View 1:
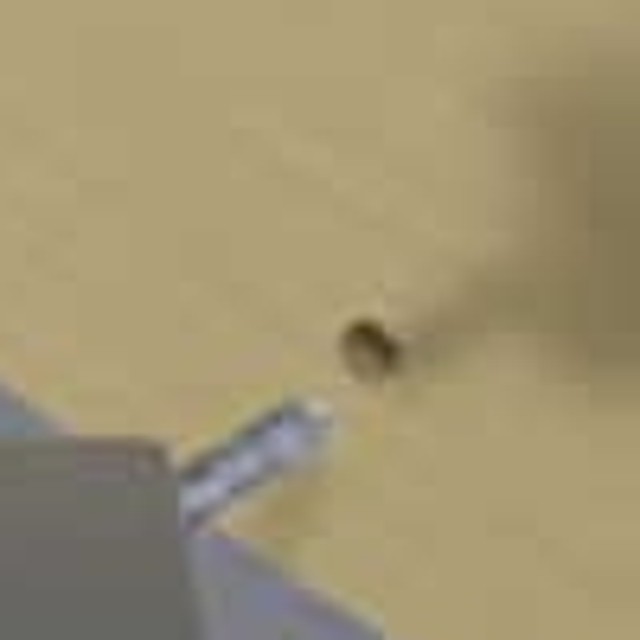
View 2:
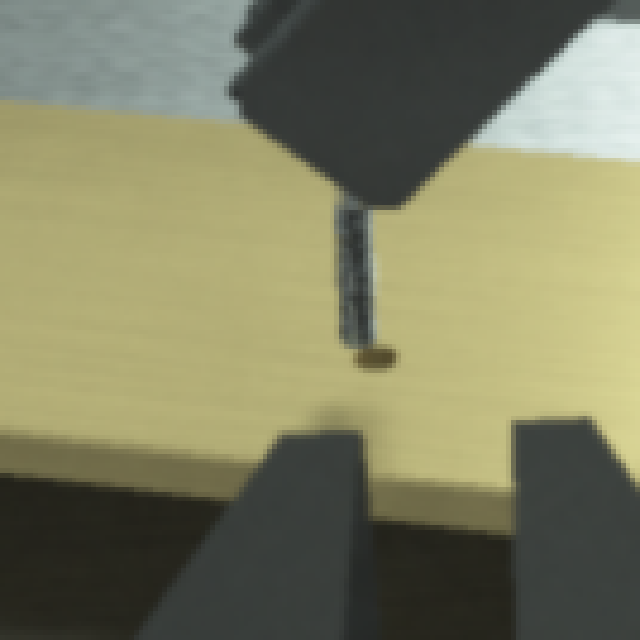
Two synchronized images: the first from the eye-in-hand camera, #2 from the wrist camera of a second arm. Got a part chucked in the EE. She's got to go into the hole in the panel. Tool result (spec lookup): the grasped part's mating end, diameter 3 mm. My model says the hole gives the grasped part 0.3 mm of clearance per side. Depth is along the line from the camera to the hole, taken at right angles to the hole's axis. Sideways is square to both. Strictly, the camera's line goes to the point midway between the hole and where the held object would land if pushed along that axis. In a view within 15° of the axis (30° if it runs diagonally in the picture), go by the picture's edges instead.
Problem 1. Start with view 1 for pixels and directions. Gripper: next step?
Shift the part 1.2 mm toward the top of the picture and 2.9 mm nearer to the camera. Then push it straight in.
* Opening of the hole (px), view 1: [370, 353]
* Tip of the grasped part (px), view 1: [304, 424]
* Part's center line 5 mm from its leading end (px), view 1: [244, 462]
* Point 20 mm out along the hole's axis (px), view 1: [120, 508]
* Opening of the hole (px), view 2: [376, 358]
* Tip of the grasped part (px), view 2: [358, 340]
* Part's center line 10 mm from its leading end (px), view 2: [354, 231]
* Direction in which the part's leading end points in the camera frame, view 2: [0.01, 0.92, 0.40]
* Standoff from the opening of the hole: 3.7 mm
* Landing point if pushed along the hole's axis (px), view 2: [359, 378]
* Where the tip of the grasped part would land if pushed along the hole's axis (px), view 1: [346, 397]
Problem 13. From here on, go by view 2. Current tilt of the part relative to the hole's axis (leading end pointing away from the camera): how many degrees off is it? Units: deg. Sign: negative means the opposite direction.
0
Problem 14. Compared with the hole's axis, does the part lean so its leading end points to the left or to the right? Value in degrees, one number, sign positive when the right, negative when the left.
0
